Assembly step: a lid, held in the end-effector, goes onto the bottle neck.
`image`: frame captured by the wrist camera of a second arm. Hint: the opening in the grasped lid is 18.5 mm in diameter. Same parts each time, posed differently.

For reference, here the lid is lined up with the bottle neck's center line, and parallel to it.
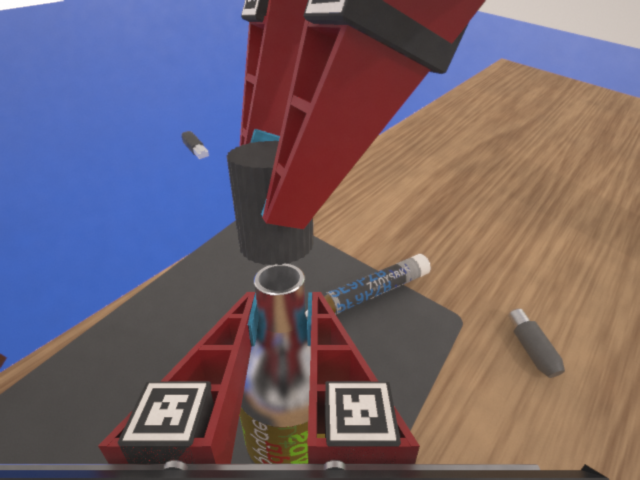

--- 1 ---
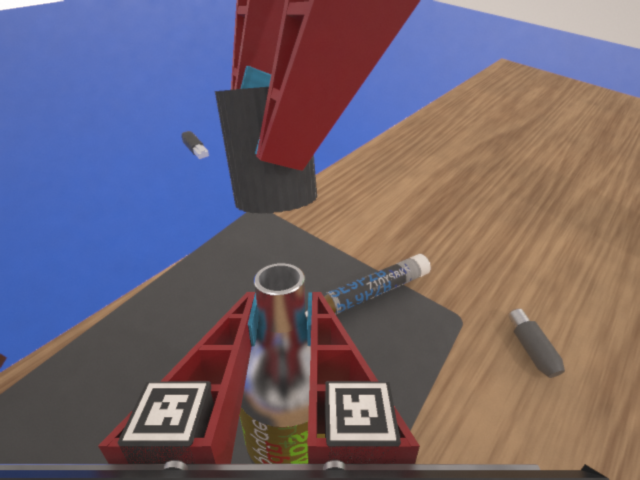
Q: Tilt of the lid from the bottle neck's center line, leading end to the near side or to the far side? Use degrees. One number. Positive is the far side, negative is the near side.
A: -9
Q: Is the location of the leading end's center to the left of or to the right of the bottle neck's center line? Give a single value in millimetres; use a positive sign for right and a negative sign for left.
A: 0.9
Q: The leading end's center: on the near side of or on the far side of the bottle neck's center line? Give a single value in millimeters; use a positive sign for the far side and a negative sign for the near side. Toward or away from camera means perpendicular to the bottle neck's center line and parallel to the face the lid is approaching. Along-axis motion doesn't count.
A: -3.6

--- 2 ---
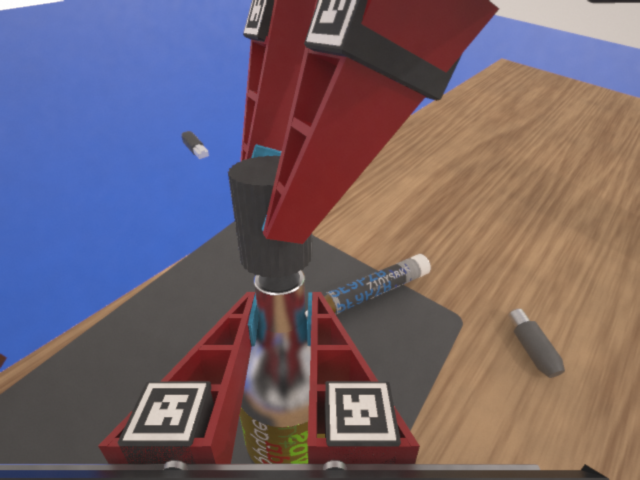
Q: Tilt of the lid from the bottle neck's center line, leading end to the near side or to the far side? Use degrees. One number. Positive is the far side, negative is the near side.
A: 0
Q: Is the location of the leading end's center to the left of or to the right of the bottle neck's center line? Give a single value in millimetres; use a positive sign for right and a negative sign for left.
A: -0.3
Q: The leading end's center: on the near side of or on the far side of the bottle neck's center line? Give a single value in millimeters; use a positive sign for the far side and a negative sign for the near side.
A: 0.2
